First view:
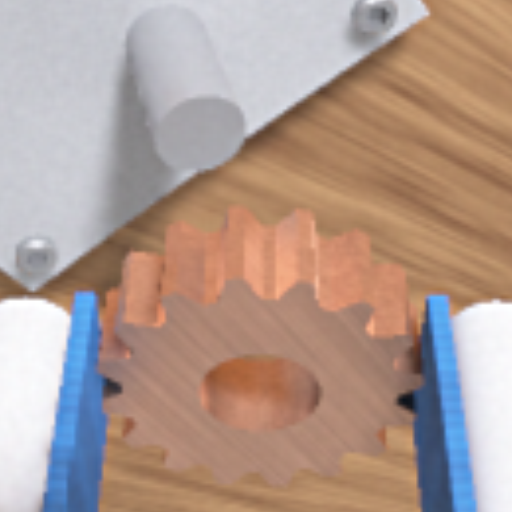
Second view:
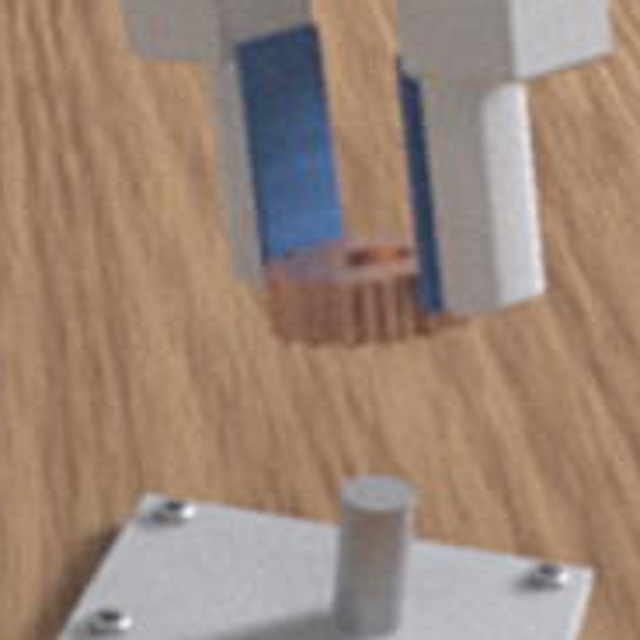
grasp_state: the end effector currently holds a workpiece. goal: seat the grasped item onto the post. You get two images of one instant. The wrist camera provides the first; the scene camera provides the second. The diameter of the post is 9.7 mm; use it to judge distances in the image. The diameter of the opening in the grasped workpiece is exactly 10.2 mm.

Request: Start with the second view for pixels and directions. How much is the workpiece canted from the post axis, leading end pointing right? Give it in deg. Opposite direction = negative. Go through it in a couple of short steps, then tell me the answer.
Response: Leading end at (380, 318)
10 mm back along its center line: (371, 240)
If it were straight, that would be at (386, 245)
The difference has a component of 15.6 px left
At about 8.04 px/mm, that's 15.6 / 8.04 = 1.9 mm
Its rear end leans asin(1.9 / 10) = 11° that way, so its leading end points right
Final answer: 11
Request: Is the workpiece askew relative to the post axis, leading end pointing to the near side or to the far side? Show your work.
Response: If it were straight, the workpiece would be seen about 65° from end-on
It's seen about 76° from end-on
Its rear end leans 76 - 65 = 11° to the far side, so its leading end points to the near side
Final answer: Near side
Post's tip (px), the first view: (200, 134)
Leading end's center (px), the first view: (260, 323)
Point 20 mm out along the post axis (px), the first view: (248, 264)
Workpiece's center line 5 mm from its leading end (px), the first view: (260, 366)
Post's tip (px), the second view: (378, 492)
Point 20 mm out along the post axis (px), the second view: (390, 353)
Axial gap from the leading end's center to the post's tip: 25.3 mm
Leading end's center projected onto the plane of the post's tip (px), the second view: (364, 496)
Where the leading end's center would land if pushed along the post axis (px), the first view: (199, 152)
